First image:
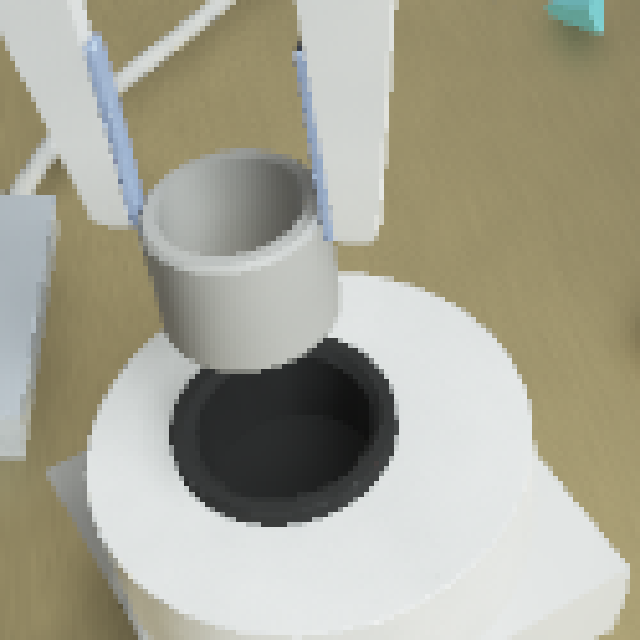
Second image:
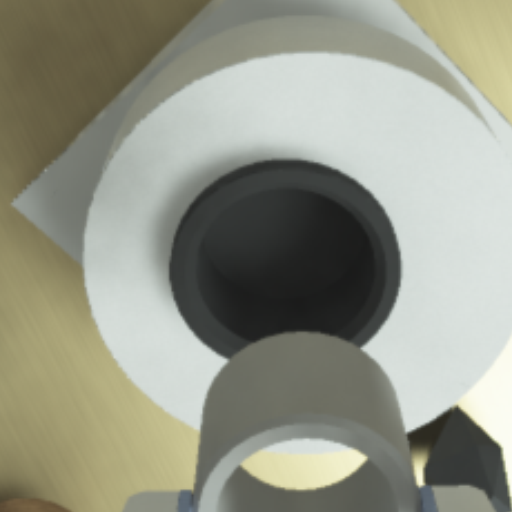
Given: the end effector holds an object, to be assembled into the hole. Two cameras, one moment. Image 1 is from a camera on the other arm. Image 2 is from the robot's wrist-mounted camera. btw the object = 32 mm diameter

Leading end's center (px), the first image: (251, 306)
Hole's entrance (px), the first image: (281, 418)
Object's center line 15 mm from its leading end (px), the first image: (238, 243)
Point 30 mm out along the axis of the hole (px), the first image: (257, 318)
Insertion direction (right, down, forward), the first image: [0.22, 0.55, 0.81]
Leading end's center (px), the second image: (301, 421)
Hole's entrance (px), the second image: (285, 275)
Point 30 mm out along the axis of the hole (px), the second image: (289, 362)
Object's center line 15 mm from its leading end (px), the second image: (304, 480)
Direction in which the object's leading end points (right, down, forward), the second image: [0.00, -0.27, 0.96]
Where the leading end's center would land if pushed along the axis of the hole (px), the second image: (294, 297)
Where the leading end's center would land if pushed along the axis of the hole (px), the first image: (283, 439)

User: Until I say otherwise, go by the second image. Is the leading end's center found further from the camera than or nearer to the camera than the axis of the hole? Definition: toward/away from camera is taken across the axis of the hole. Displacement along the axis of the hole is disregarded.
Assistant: Further

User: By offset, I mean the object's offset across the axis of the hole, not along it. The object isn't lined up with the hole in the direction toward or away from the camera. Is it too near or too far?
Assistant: Too far

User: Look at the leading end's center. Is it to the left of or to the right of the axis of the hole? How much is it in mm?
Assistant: 1 mm right

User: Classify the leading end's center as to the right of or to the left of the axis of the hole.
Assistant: Right

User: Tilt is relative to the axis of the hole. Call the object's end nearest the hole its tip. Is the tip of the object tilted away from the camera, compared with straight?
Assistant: Yes

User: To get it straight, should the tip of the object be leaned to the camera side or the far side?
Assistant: Lean it 4° to the camera side.
